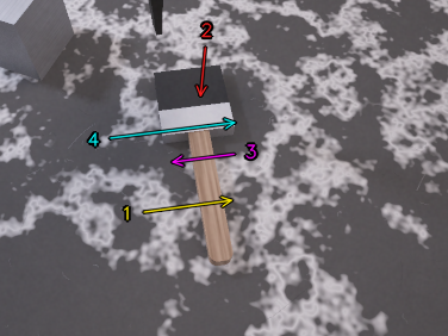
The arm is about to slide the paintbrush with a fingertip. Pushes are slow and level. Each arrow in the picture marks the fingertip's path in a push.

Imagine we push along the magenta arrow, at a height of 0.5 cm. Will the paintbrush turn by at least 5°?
Yes
